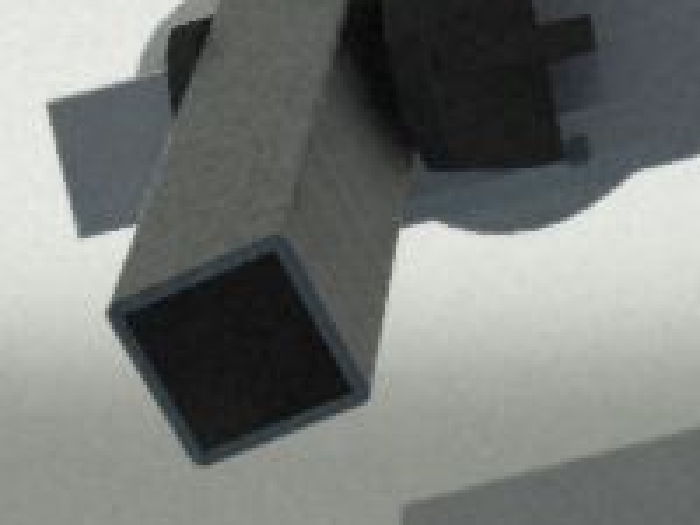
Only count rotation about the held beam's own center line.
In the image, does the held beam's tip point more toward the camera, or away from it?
toward
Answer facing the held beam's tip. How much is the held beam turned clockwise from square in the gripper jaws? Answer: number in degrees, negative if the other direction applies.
-10
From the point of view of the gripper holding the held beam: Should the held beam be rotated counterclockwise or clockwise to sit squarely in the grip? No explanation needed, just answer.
counterclockwise
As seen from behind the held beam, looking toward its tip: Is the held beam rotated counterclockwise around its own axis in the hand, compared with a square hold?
no
